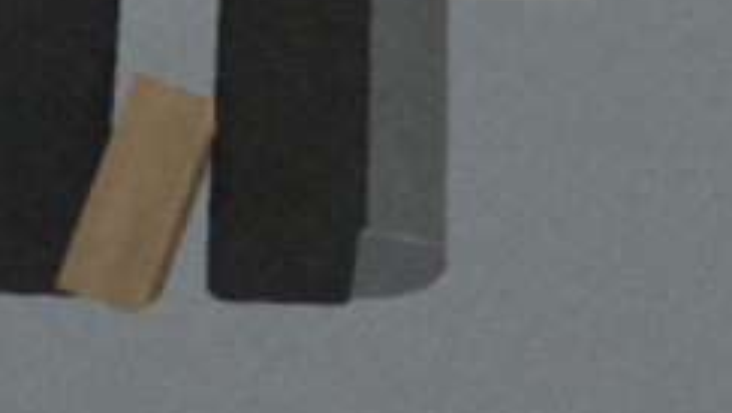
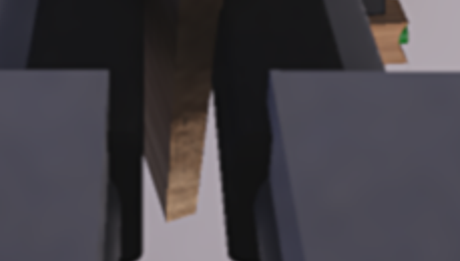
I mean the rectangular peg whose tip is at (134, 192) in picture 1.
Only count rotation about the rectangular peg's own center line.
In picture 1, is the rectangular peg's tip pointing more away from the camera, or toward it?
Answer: toward
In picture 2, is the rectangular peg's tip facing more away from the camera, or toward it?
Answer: away
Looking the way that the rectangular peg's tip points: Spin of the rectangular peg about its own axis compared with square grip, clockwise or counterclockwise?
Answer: counterclockwise
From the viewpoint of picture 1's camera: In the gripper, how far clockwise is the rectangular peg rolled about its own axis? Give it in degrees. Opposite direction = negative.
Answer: 18
